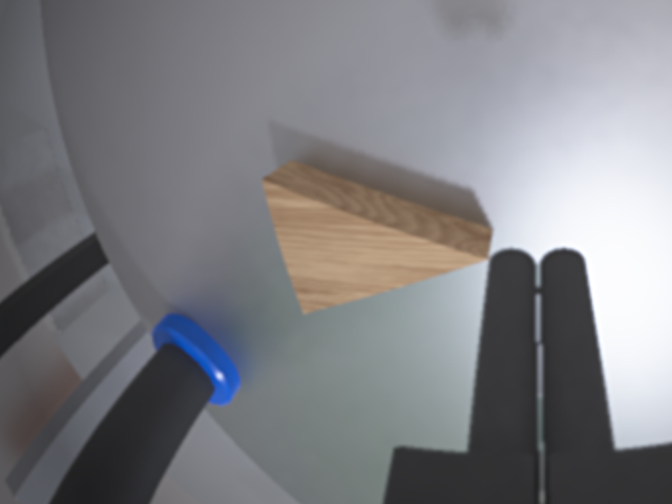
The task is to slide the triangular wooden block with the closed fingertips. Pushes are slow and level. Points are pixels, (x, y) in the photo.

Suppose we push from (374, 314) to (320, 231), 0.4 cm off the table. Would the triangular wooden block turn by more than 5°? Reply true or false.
true
